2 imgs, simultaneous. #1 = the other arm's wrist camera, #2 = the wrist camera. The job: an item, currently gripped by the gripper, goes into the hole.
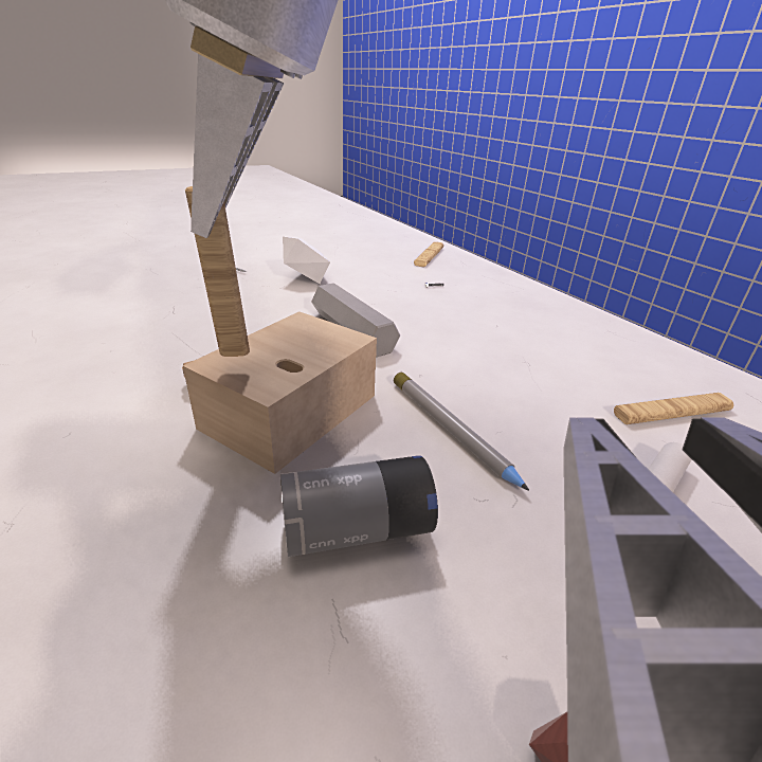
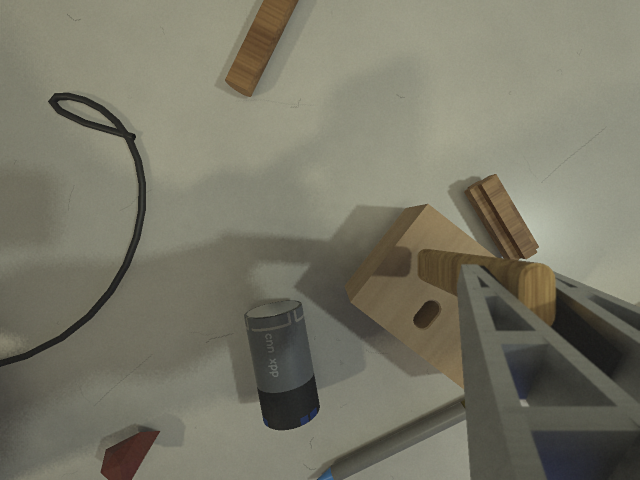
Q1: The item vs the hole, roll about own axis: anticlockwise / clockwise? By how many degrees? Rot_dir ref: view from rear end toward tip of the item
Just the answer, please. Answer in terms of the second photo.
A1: Anticlockwise, 37.8°
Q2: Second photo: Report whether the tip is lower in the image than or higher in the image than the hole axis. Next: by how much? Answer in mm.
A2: Higher, 25.8 mm
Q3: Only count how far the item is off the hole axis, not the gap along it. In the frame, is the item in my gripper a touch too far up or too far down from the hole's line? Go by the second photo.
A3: up
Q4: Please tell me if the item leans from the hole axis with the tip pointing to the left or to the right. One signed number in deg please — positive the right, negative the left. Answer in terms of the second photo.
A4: +1.1
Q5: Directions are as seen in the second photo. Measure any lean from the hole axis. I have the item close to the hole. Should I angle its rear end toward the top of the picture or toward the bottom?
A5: Bottom
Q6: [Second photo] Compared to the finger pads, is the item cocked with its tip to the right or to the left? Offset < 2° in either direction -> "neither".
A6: neither
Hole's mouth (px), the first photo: [289, 365]
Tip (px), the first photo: [235, 353]
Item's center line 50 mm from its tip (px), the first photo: [216, 254]
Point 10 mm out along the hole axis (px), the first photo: [288, 348]
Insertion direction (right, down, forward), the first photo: [-0.04, 0.85, 0.53]
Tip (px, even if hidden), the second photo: [425, 264]
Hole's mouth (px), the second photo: [426, 314]
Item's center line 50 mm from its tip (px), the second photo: [476, 279]
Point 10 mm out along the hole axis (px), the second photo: [433, 321]
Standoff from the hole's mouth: 9.5 mm
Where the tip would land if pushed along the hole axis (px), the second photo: [418, 262]
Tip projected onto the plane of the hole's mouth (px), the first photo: [237, 369]
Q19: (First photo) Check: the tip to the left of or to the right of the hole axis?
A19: Left
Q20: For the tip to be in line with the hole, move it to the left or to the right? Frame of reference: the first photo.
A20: Right
